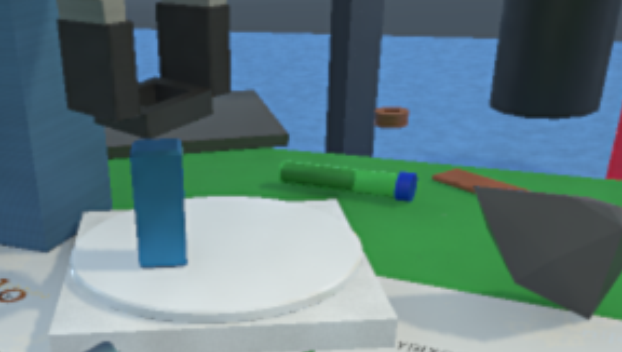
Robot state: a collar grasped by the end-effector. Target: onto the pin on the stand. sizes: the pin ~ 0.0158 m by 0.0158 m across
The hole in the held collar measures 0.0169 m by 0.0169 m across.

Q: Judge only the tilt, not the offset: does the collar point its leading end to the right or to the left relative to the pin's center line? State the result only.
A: right

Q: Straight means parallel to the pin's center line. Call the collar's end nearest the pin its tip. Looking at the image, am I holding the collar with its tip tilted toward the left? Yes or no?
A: No

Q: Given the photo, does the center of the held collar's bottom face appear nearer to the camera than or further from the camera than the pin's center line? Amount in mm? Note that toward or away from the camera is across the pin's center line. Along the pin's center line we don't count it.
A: Hard to tell from this view: probably between 7.0 mm nearer and 4.0 mm further. A closer look or another angle would help.

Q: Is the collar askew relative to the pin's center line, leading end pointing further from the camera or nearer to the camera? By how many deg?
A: further, 4°

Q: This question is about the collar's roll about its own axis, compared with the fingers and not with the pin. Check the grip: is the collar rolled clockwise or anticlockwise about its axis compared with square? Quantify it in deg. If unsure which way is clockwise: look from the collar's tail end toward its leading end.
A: 0°
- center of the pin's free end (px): [156, 144]
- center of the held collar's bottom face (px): [153, 118]
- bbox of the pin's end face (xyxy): [134, 137, 177, 151]
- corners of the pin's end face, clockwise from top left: [135, 139], [177, 137], [177, 149], [134, 151]
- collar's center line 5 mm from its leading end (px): [151, 102]
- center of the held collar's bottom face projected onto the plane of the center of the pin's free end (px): [155, 146]
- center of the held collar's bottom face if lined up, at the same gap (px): [154, 117]
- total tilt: 5°
